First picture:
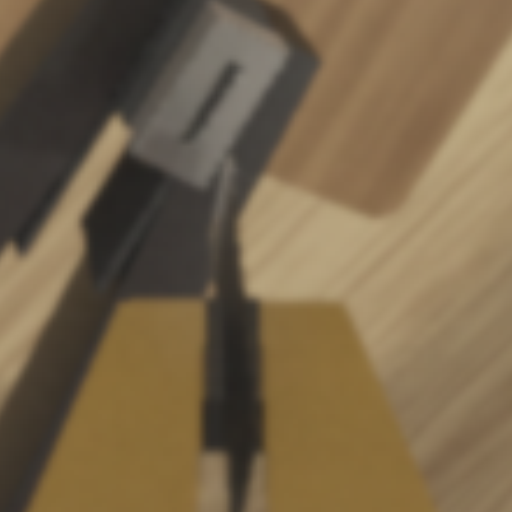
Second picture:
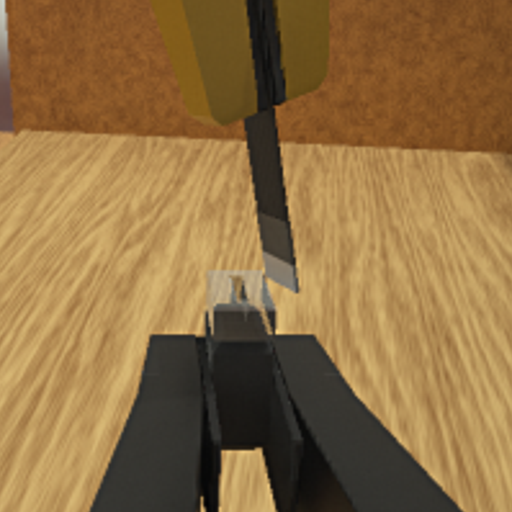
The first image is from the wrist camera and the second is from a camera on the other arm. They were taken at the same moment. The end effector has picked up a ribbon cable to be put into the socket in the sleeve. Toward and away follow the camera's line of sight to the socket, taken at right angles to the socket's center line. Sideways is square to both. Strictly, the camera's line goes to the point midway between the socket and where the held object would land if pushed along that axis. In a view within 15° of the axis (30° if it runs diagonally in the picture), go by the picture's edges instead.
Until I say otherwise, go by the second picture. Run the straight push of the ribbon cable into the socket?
No. Swing the ribbon cable's back end 11 degrees right, pivoting on its tip. Turn it 21 degrees clockwise, as seen from its back end. Shift the ribbon cable 6 mm left and 6 mm away from the camera. Then push it straight in.

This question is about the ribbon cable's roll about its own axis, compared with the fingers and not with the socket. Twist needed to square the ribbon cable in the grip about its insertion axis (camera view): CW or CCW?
CCW

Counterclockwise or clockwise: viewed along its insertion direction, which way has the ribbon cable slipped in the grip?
It has slipped clockwise in the grip.
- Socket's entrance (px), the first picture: [210, 105]
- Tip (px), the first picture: [221, 196]
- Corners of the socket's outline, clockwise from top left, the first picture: [230, 62], [242, 68], [192, 147], [179, 141]
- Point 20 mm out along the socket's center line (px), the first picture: [254, 201]
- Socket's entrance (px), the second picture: [239, 287]
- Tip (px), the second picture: [282, 284]
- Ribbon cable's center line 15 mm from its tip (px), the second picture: [267, 179]
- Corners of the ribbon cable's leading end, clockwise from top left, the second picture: [265, 277], [269, 276], [299, 292], [296, 293]
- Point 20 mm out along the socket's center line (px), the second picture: [246, 151]
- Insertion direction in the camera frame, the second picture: [0.00, 0.90, 0.43]
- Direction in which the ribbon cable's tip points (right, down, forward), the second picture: [0.20, 0.88, 0.43]
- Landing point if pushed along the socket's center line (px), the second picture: [280, 304]
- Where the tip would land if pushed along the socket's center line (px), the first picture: [215, 182]
